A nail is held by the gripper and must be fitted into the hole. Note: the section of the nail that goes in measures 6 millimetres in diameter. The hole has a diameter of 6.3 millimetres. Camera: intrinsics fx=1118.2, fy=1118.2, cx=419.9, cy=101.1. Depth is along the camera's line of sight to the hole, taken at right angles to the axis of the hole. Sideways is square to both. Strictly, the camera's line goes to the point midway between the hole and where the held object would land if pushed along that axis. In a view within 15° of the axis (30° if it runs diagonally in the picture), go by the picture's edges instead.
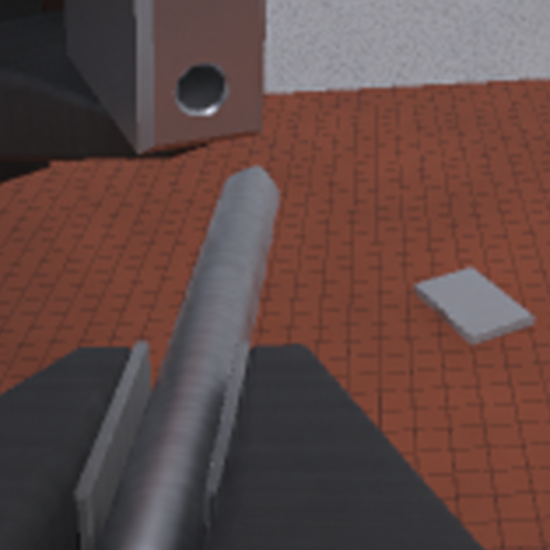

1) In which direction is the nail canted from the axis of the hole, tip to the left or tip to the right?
right
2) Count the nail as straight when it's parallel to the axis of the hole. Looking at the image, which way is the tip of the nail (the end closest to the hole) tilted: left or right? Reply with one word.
right
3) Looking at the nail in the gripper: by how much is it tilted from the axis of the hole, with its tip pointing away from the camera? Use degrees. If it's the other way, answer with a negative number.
24
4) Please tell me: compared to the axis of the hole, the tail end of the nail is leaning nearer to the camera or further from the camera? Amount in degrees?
nearer, 24°
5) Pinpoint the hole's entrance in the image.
(202, 89)
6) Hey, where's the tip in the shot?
(257, 169)
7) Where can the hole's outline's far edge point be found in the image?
(216, 105)
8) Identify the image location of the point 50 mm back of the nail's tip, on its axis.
(193, 406)
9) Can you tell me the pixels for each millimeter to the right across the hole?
8.0
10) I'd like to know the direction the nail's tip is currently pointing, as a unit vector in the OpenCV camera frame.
[-0.05, -0.26, 0.96]
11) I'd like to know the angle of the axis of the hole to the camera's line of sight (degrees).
30°
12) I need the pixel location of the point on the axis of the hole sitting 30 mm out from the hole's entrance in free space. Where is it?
(301, 197)
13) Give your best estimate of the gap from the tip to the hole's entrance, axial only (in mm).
21.0 mm
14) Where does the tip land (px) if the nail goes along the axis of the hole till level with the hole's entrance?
(193, 97)
